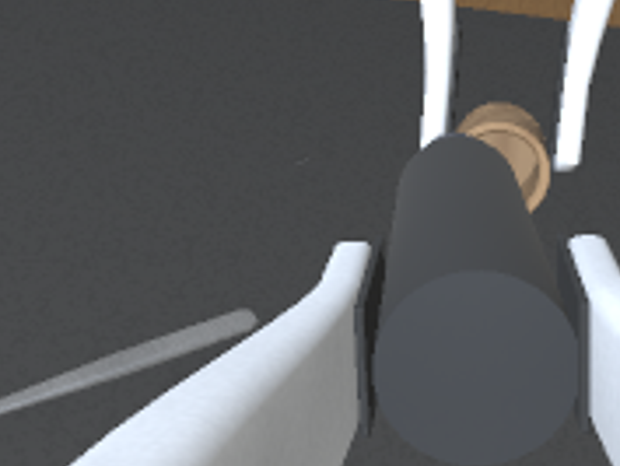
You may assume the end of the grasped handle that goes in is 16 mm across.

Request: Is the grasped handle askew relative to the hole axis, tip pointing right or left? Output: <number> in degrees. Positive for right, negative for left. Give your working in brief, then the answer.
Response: Tip at (455, 171)
50 mm back along its center line: (462, 233)
If it were straight, that would be at (441, 231)
The difference has a component of 21.0 px right
At about 6.58 px/mm, that's 21.0 / 6.58 = 3.2 mm
Its tail end leans asin(3.2 / 50) = 4° that way, so its tip points left
So: -4
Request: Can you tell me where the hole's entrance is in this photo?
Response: (498, 174)
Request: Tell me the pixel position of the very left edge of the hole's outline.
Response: (457, 173)
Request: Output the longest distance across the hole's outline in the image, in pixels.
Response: 82 px
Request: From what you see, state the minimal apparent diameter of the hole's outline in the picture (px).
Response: 80 px
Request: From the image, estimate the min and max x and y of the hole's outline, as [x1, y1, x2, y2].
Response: [457, 133, 539, 214]
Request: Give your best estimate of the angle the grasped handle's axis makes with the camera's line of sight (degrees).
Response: 11°
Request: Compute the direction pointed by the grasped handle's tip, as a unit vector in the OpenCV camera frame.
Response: [0.01, -0.25, 0.97]
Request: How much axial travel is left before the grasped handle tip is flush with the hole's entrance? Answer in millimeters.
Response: Hard to tell when looking along the axis: probably 1 to 24 mm. A side view would help.
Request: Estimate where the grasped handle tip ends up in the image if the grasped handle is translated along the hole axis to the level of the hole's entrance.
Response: (457, 164)
